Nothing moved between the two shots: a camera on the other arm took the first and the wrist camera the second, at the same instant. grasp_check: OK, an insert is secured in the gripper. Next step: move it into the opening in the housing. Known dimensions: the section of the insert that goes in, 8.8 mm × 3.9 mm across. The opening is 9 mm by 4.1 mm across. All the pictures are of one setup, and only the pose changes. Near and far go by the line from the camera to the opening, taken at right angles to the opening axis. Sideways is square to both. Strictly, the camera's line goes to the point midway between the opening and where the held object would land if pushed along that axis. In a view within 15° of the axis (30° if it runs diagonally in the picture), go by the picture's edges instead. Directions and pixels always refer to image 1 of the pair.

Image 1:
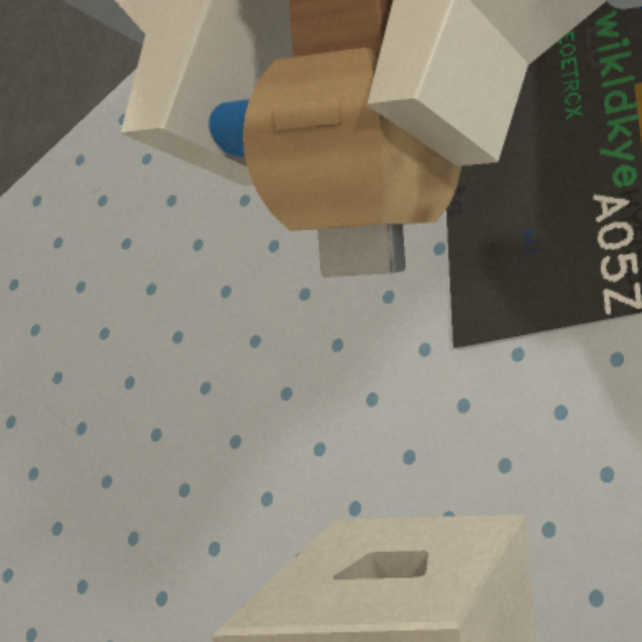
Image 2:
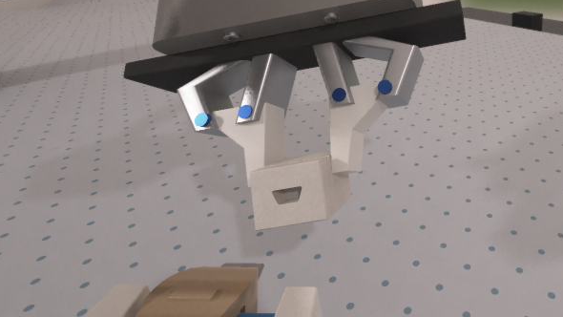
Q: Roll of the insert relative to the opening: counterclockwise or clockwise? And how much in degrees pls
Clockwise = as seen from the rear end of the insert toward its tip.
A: clockwise, 11°
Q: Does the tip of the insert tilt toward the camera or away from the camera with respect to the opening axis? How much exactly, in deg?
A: toward, 8°
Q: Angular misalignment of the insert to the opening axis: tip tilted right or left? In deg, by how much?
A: left, 2°
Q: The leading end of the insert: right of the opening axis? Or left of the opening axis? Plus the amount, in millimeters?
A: right, 1.5 mm

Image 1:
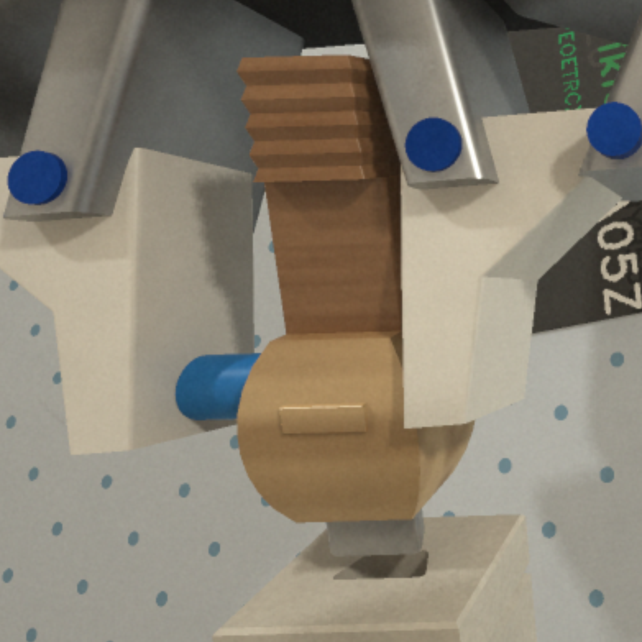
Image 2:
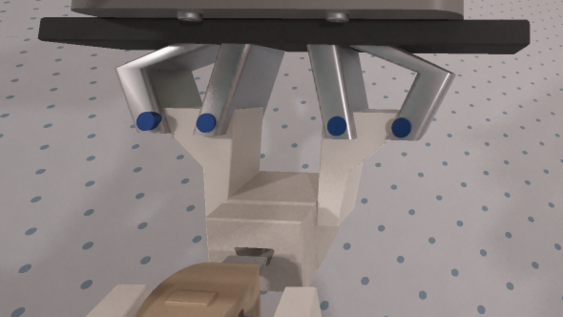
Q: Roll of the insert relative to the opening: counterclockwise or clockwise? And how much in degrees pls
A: 0°
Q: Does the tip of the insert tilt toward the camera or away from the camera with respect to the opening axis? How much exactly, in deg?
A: 0°
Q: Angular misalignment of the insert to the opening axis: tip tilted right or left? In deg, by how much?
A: 0°
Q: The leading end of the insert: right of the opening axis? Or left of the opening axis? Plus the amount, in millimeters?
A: 0.0 mm

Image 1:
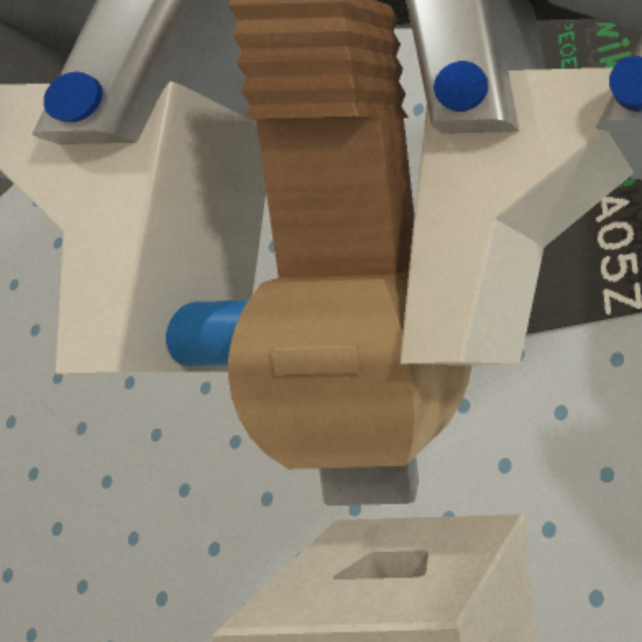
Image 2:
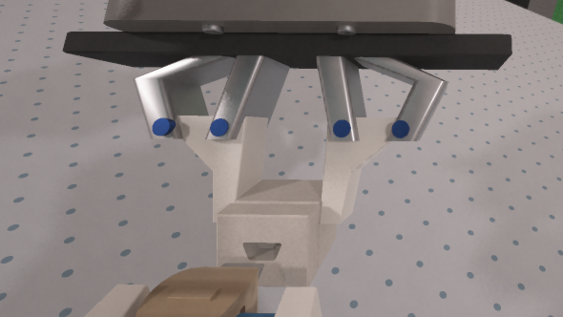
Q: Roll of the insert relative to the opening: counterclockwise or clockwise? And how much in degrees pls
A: 0°
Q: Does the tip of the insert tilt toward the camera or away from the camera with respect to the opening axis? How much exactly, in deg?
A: 0°
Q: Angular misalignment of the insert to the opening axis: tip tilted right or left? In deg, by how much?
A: 0°
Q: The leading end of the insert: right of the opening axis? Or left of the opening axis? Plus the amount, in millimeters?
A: 0.0 mm

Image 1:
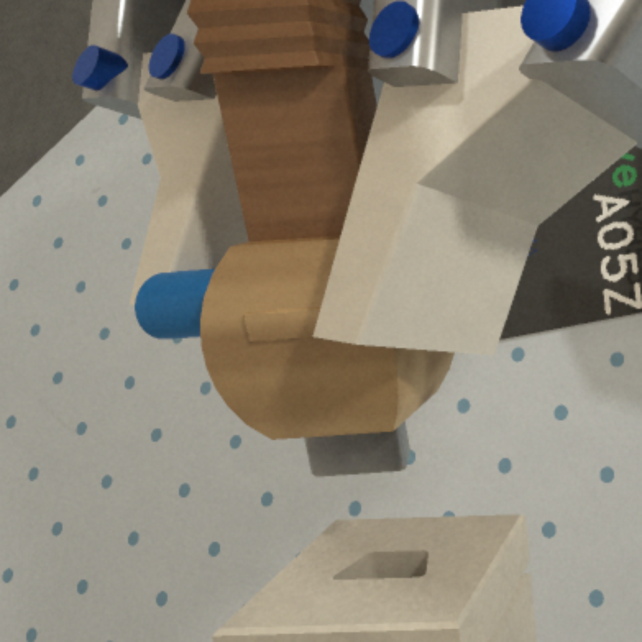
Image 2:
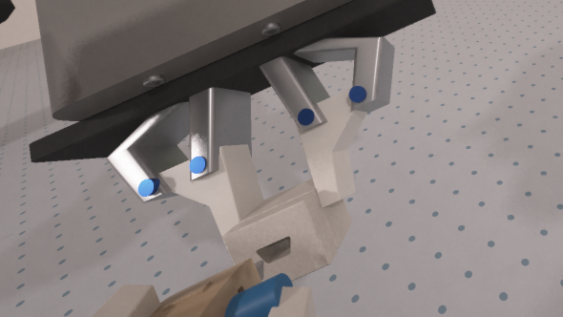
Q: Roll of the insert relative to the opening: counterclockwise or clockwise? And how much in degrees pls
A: counterclockwise, 1°
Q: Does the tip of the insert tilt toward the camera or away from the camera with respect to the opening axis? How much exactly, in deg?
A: 0°
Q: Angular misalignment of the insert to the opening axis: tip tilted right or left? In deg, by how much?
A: right, 3°
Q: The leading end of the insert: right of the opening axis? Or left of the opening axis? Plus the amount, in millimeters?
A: left, 0.5 mm

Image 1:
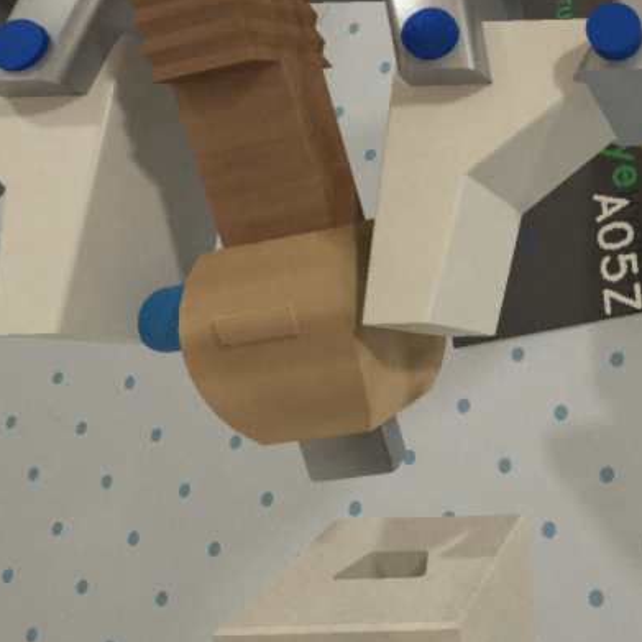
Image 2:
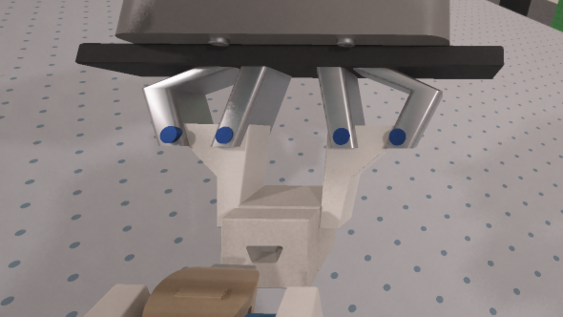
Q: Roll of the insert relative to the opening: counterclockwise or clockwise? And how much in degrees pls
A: clockwise, 7°
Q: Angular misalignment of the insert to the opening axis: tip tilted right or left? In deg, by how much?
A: right, 8°
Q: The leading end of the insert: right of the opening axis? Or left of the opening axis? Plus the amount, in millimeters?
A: left, 0.8 mm

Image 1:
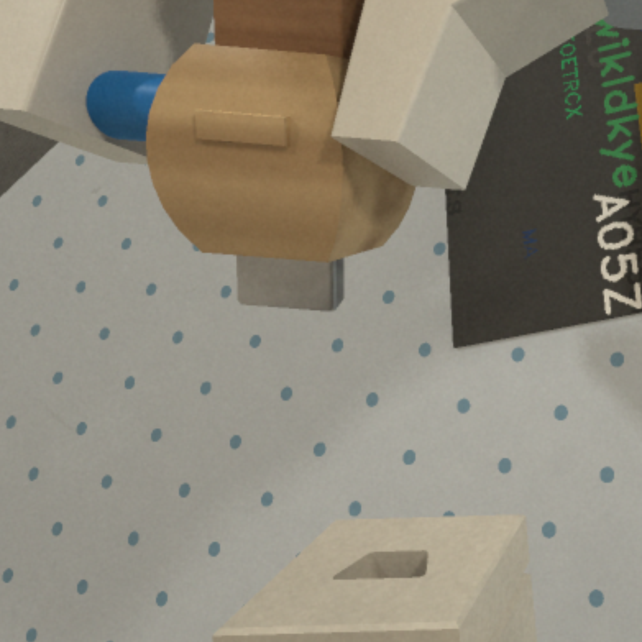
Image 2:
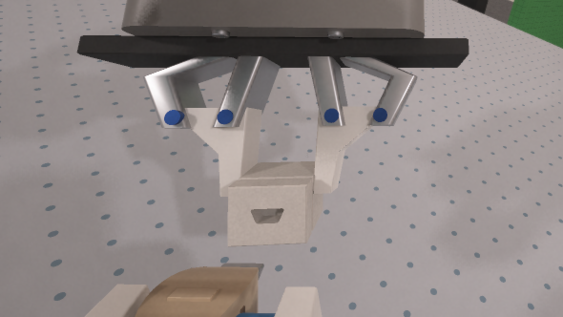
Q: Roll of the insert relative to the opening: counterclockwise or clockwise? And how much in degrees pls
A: 0°
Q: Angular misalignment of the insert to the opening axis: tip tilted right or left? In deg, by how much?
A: left, 5°
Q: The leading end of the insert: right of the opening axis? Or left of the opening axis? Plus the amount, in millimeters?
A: left, 4.3 mm
